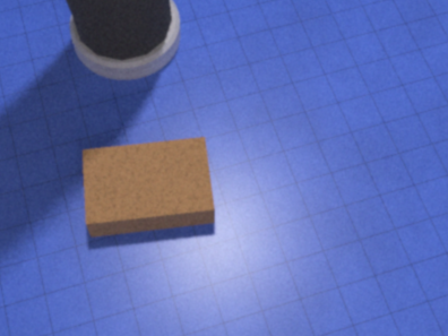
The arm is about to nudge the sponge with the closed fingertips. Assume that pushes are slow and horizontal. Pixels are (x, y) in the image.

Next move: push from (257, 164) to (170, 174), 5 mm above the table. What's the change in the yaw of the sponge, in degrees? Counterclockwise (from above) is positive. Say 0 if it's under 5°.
12
